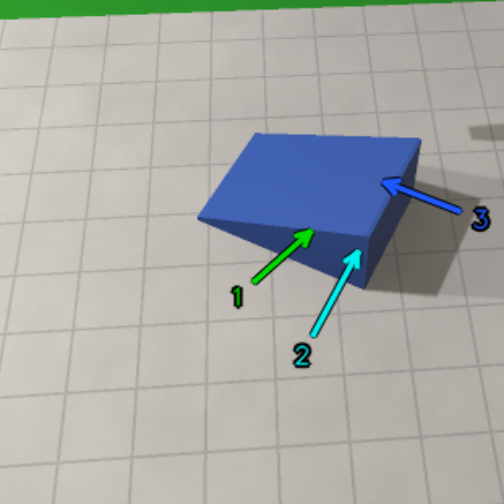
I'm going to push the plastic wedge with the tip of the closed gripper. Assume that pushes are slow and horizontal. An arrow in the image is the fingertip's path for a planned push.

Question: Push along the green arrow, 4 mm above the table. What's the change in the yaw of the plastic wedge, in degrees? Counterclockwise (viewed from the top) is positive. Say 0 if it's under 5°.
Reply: 0
